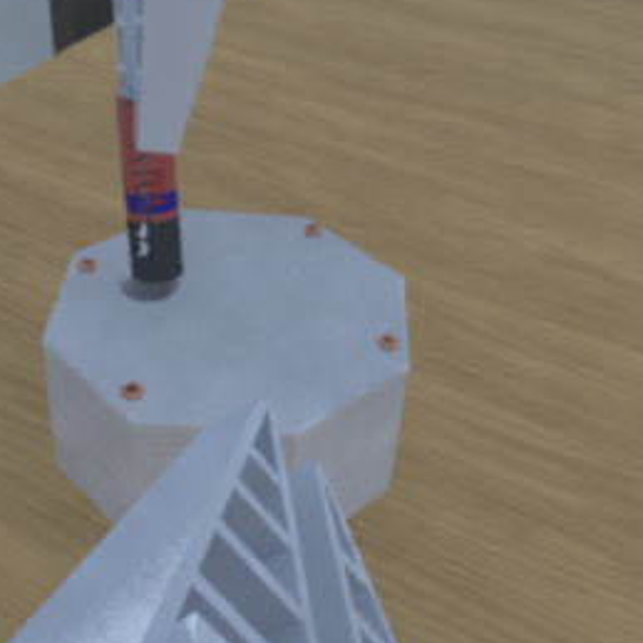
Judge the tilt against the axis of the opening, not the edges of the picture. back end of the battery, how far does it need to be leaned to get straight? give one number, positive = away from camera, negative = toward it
-13°
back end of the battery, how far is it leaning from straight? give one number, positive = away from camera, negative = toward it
+13°
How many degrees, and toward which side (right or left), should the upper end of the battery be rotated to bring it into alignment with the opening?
3° to the right
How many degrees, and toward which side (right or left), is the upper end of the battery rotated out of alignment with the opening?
3° to the left
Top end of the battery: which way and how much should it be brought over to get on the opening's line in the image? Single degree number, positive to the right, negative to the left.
3°
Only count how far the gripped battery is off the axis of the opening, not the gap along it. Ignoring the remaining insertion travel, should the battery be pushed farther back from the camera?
Yes.
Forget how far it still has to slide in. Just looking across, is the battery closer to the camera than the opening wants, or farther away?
closer
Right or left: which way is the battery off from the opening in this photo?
It's off to the right.
